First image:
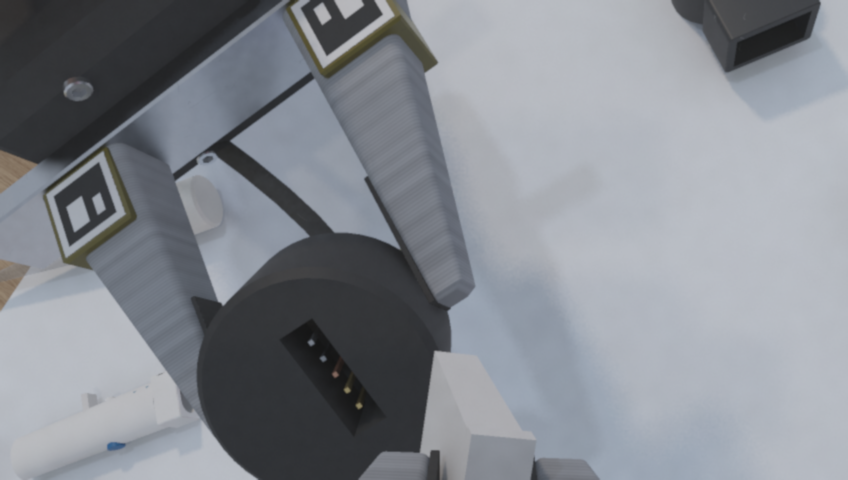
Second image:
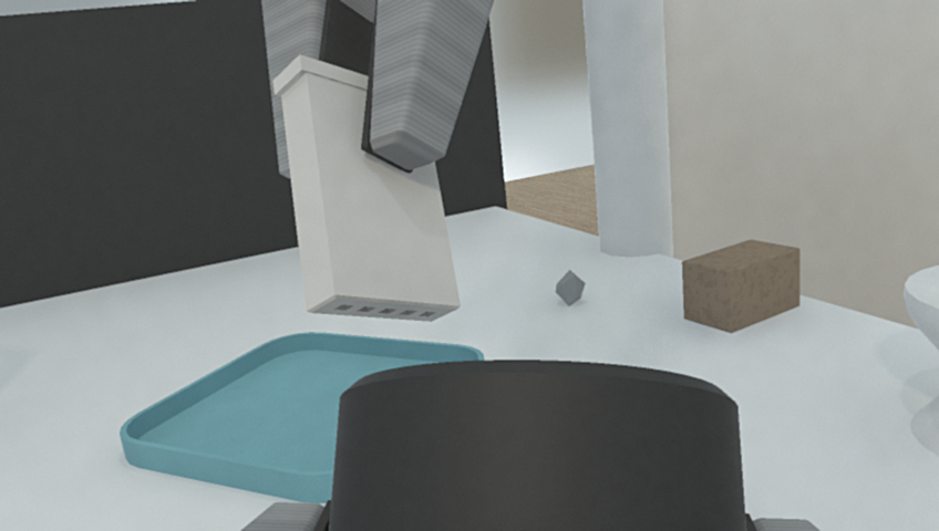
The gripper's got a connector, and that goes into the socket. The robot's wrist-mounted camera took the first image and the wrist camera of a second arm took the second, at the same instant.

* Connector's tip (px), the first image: (445,419)
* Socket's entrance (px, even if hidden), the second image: (502,394)
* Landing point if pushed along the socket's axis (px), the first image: (448,383)
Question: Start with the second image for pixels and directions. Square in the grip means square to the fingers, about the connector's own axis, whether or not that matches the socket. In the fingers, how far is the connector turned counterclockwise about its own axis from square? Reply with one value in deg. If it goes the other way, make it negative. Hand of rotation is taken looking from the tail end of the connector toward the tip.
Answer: -8
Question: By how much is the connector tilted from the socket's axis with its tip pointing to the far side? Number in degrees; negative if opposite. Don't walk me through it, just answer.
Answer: -2
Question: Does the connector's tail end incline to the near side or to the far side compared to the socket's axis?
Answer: Far side
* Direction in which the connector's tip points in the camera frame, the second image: [0.17, 0.93, -0.32]
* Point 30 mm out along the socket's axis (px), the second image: (508,118)
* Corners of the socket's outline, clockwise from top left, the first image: (279,339), (312,318), (387,417), (354,437)
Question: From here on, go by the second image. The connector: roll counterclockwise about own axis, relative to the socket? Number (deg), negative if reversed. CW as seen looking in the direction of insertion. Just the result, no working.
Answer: -43
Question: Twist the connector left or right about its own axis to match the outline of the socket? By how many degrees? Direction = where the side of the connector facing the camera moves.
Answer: Right, 43 degrees
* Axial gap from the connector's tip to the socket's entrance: 10.8 mm
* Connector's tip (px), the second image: (387,311)
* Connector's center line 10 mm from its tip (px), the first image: (456,451)
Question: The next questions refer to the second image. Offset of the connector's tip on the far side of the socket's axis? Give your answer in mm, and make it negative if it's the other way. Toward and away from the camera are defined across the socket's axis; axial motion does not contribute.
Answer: +11.3
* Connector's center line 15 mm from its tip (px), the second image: (369,192)
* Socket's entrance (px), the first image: (333,378)
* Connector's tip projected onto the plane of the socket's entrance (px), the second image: (381,405)
